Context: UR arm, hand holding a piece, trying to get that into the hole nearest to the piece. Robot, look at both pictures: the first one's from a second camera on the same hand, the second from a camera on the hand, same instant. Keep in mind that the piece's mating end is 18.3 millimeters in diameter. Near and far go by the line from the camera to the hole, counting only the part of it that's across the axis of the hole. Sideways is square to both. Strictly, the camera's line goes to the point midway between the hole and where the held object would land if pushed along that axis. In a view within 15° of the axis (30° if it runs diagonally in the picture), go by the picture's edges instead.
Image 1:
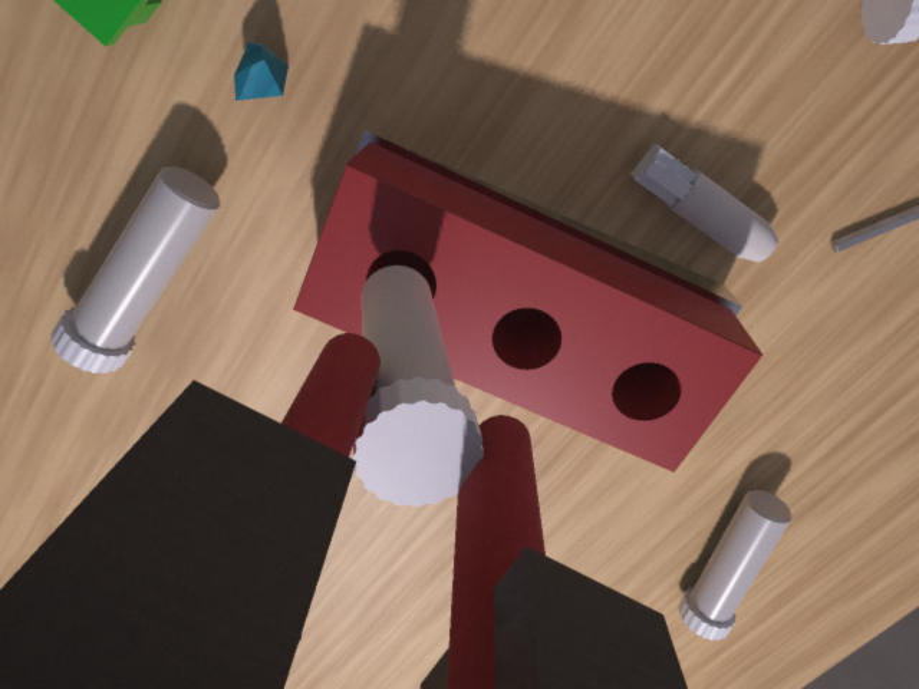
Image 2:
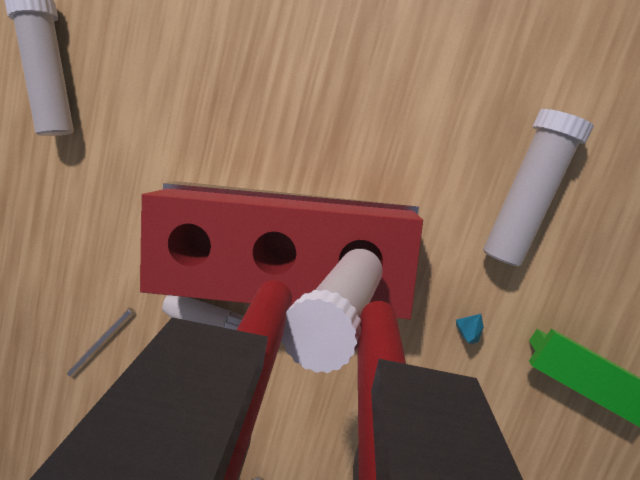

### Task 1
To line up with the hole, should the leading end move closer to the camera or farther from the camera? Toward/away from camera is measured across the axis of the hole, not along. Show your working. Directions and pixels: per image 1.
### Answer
Image 1: leading end at (396, 296), hole at (401, 284)
Image 2: leading end at (361, 269), hole at (360, 261)
Let g be the gap along the axis, d the offset away from image 1's camera, and s the offset to the right in image 1
s ≈ 0.0 mm
In image 1 it looks 3.6 mm out along the axis: 0.4 g + 0.92 d = 3.6
In image 2 it looks 3.3 mm out along the axis: 0.23 g - 0.95 d - 0.2 s = 3.3
Solving: g = 10.9 mm, d = -0.8 mm
Answer: farther
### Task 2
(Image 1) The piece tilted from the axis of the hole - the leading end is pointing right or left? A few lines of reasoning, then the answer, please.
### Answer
Leading end at (396, 296)
50 mm back along its center line: (411, 399)
If it were straight, that would be at (355, 394)
The difference has a component of 52.9 px right
At about 5.06 px/mm, that's 52.9 / 5.06 = 10.5 mm
Its tail end leans asin(10.5 / 50) = 12° that way, so its leading end points left
Answer: left
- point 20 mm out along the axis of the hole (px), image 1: (389, 313)
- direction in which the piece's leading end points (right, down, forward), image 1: [-0.14, -0.46, 0.88]
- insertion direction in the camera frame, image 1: [0.07, -0.44, 0.90]
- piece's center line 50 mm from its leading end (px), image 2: (332, 312)
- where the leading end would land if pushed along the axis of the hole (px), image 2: (360, 263)
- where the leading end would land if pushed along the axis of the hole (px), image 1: (402, 281)
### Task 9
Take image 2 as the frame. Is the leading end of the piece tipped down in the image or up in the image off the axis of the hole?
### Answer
up
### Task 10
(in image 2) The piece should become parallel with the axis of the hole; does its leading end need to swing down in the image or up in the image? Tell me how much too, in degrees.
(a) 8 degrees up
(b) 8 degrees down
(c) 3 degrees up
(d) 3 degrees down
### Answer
d
